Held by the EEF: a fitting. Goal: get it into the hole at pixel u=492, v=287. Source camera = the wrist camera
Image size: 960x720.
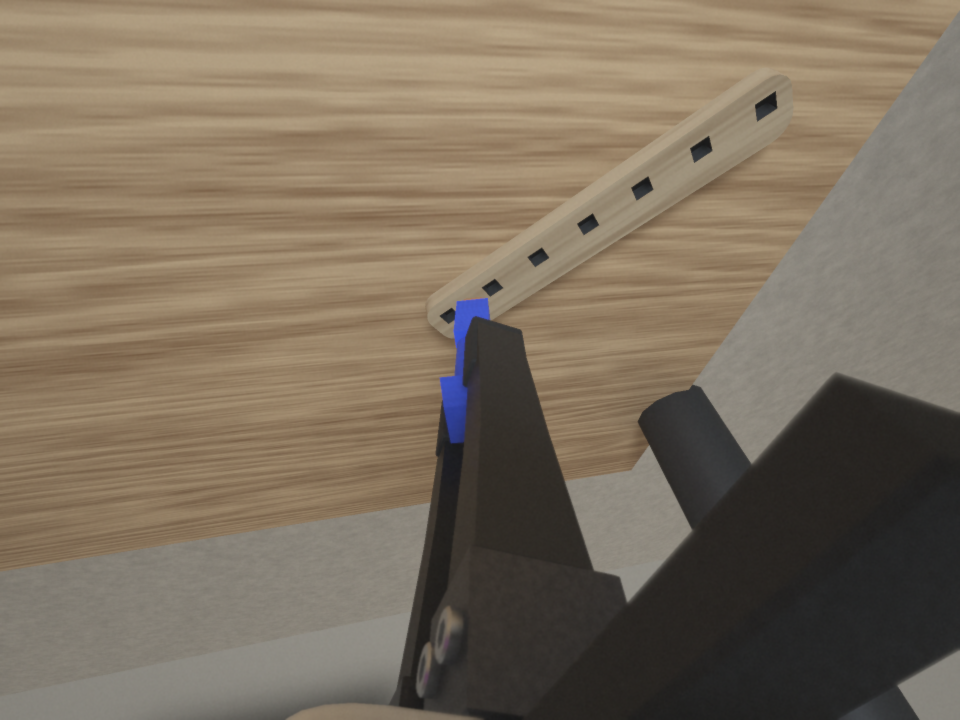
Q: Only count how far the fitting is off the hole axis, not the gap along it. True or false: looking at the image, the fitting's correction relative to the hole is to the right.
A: True

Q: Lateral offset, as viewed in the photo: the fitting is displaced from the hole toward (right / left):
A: Left

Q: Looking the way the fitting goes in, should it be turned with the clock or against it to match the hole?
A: Against it

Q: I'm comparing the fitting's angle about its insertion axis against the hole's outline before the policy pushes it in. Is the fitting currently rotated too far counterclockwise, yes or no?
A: No.

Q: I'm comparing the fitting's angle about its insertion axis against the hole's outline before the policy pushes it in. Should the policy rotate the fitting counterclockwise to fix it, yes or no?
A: Yes.

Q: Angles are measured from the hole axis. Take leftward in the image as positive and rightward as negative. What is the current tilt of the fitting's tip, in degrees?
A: -6°

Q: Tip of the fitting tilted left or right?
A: Right

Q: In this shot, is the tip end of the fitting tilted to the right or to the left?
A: It's tilted to the right.

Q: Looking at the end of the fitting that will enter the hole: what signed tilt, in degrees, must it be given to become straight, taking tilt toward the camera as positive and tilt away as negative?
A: 20°

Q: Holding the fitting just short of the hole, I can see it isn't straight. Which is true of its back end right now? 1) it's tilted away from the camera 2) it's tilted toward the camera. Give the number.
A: 2

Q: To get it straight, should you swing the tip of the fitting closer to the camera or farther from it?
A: closer

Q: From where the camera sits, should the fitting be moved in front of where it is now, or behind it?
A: behind

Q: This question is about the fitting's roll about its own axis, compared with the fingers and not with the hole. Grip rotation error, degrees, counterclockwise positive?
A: +25°

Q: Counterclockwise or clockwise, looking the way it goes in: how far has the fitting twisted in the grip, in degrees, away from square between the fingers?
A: counterclockwise, 25 degrees
